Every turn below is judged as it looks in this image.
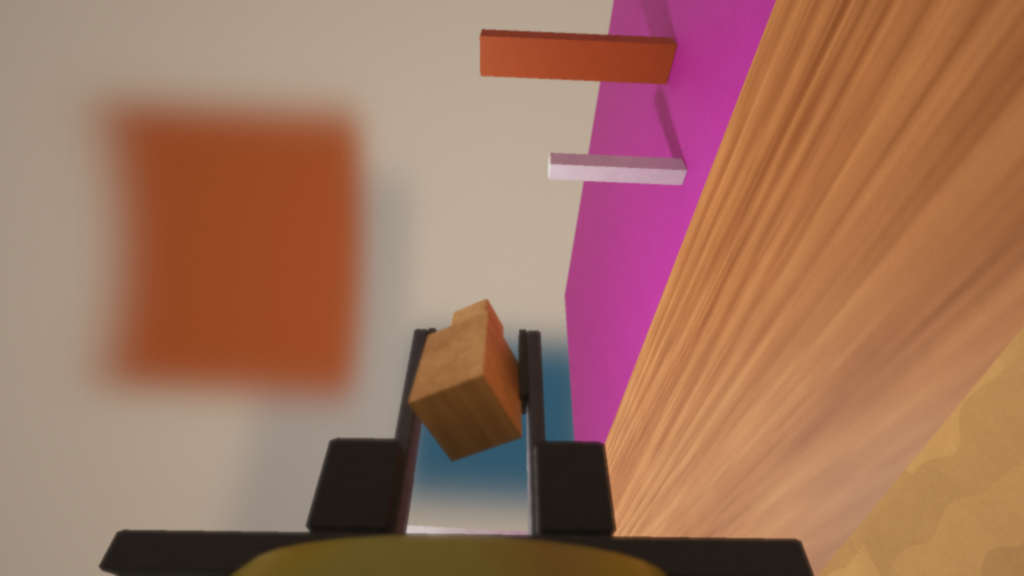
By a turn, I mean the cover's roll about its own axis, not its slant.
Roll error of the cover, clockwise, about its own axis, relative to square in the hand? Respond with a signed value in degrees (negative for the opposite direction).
-26
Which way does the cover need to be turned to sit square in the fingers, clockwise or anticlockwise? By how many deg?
clockwise, 26°
